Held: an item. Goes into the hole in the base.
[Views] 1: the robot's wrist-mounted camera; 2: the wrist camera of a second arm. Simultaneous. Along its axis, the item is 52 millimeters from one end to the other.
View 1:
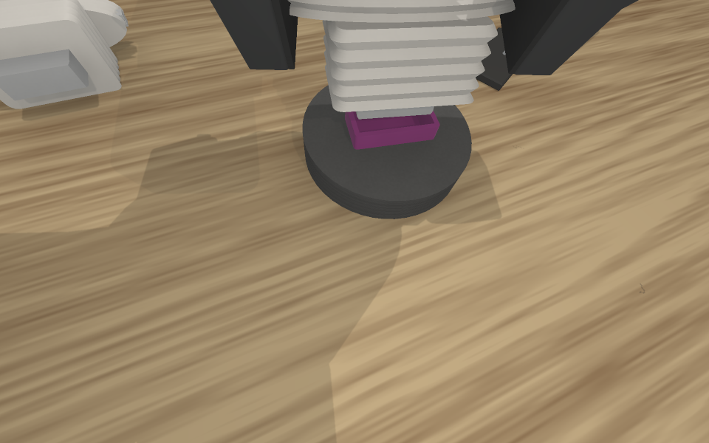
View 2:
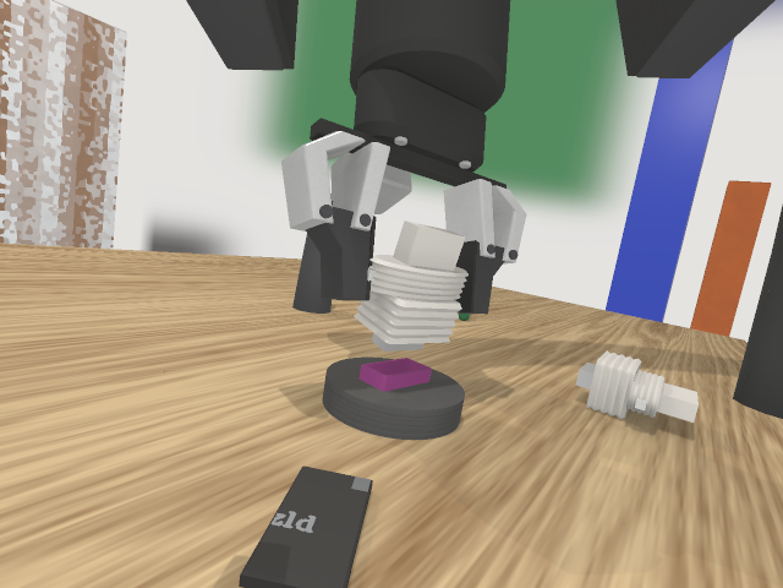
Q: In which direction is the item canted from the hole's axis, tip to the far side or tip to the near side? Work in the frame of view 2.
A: far side
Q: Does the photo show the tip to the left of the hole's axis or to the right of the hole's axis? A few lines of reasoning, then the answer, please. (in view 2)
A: Tip at [397, 345], hole at [397, 366]
Gap along the axis ≈ 7.2 mm
Pushed straight in, it lands at [394, 362]
Its miss has a component of 3.7 px left
Scale that way ≈ 2.37 px/mm
Offset = 3.7 / 2.37 = 1.6 mm
So: left
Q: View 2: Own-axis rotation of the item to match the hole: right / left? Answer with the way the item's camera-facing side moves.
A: right
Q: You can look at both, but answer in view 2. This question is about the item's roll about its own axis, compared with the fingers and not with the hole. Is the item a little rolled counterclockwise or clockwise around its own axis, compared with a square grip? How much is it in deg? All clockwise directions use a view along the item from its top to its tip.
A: counterclockwise, 8°
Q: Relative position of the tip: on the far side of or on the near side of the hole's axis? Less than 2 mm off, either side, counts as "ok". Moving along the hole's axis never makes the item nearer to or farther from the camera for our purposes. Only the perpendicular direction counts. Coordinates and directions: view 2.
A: far side
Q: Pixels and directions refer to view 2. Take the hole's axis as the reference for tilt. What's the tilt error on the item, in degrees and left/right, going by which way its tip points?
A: 9° left
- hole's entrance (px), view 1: [392, 114]
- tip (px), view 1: [391, 108]
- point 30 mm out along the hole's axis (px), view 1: [417, 15]
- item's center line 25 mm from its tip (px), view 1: [404, 8]
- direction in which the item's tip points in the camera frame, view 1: [-0.02, 0.61, 0.79]
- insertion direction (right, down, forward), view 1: [-0.08, 0.46, 0.89]
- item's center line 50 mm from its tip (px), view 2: [434, 233]
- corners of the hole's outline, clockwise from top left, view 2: [365, 365], [407, 359], [427, 367], [386, 375]
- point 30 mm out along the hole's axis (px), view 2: [409, 295]
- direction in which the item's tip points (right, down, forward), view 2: [-0.29, 0.92, 0.26]
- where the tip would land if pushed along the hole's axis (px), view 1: [387, 126]
